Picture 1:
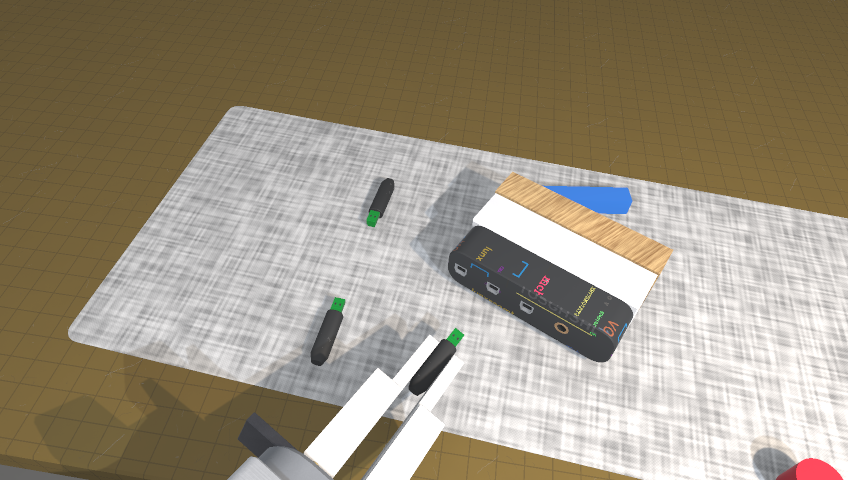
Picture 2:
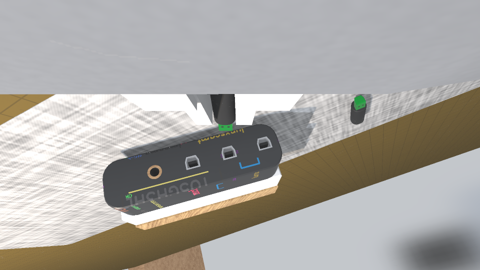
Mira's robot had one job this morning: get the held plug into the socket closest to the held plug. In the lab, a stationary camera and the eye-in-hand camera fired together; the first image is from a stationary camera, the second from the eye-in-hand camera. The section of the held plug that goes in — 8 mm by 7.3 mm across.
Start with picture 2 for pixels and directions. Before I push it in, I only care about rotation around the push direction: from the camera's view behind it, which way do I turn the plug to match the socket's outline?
Counterclockwise
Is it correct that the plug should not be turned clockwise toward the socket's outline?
Yes
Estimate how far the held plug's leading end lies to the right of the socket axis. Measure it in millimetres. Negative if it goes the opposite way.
0
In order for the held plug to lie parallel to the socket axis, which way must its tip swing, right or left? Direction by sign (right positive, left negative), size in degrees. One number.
0
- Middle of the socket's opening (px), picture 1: [492, 288]
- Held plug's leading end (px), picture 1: [458, 333]
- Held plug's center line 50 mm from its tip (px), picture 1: [416, 387]
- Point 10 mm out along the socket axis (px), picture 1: [485, 297]
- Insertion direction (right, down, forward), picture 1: [0.57, -0.61, 0.54]
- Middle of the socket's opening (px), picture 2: [228, 152]
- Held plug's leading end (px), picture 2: [226, 125]
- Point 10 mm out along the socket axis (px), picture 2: [228, 147]
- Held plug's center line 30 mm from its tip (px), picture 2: [223, 99]
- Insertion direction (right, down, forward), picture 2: [0.00, 0.40, 0.92]
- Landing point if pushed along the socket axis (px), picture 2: [228, 151]
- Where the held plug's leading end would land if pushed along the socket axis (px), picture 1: [492, 289]
